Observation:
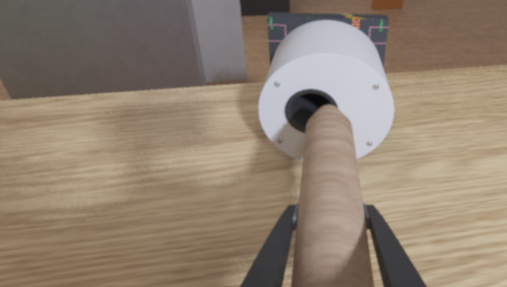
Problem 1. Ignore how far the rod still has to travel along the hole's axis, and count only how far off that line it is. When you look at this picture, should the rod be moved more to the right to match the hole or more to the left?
left
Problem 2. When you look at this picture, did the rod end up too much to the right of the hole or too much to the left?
right
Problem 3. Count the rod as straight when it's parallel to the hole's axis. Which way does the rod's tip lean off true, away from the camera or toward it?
Away
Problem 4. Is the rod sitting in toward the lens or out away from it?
in
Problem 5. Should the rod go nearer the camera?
No
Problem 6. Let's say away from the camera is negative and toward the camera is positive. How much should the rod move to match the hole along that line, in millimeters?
-13.5 mm
